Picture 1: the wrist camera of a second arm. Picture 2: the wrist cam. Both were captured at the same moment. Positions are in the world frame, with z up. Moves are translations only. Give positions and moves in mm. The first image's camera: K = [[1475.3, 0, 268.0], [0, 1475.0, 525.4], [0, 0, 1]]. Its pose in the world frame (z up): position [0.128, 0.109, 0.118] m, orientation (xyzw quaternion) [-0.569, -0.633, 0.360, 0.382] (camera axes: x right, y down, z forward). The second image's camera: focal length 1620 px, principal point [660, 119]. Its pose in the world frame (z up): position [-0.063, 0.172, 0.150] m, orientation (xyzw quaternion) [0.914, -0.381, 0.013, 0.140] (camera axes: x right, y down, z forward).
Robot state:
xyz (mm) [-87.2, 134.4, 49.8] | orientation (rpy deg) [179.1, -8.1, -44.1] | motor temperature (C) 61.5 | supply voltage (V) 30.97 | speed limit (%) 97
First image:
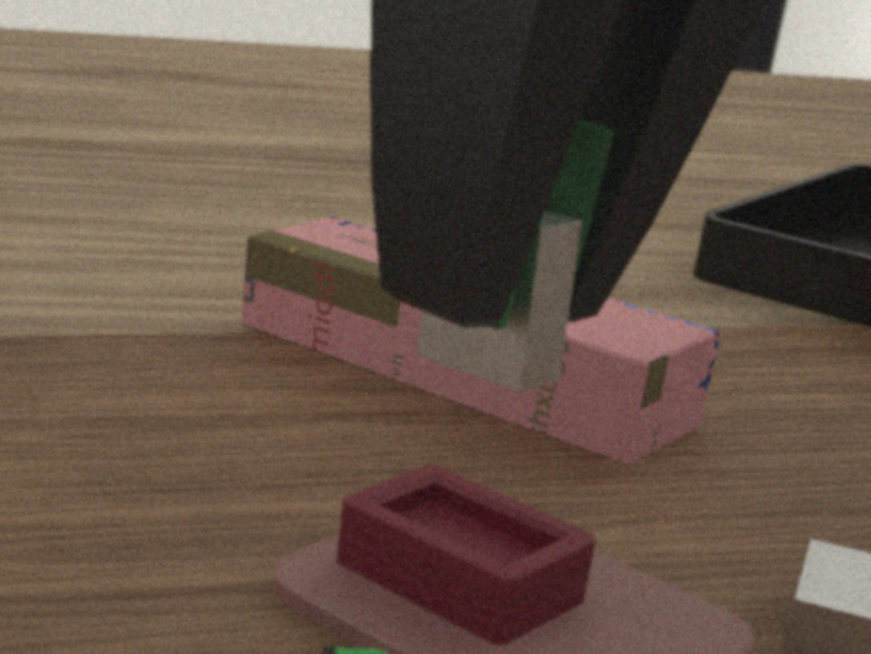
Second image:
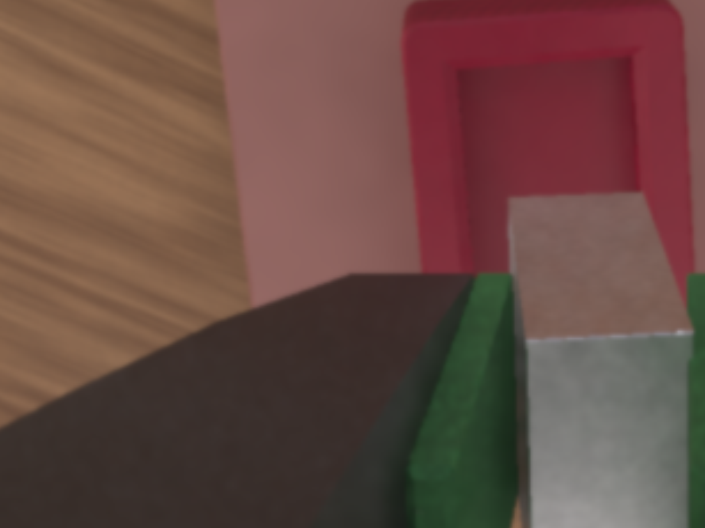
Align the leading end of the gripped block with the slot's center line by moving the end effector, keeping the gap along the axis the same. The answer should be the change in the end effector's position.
[0.8, 0.5, 0.0]
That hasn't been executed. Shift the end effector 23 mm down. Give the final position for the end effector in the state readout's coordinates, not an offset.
[-87.2, 134.4, 26.8]
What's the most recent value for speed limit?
97%
